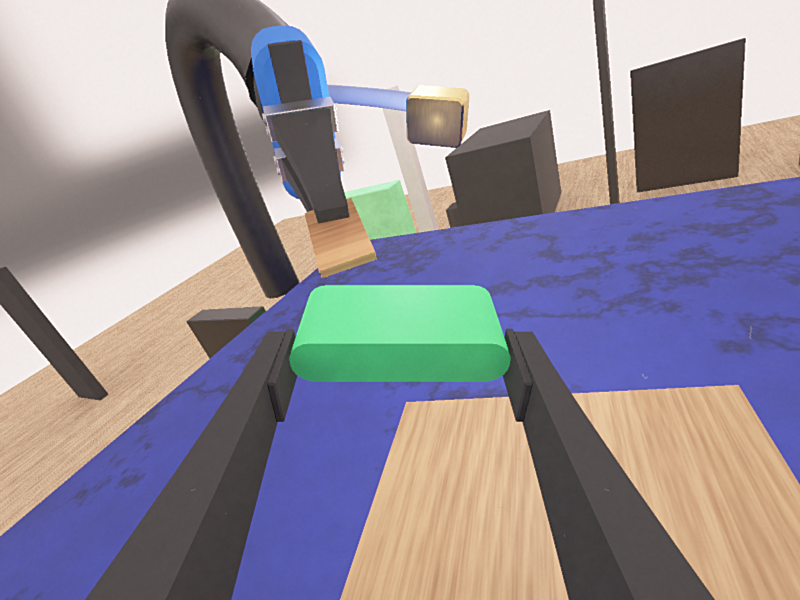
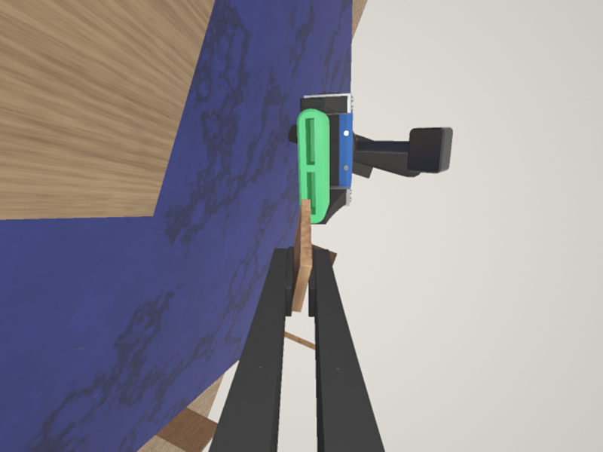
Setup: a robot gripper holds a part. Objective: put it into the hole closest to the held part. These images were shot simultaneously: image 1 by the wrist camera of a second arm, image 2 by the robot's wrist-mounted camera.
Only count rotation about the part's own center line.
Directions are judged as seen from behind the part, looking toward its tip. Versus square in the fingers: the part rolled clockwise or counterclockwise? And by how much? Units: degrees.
8.3° clockwise
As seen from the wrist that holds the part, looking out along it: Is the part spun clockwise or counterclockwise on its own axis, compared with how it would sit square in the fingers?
Clockwise
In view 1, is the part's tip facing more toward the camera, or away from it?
Toward
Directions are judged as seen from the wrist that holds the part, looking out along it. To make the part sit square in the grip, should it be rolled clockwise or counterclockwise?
Counterclockwise
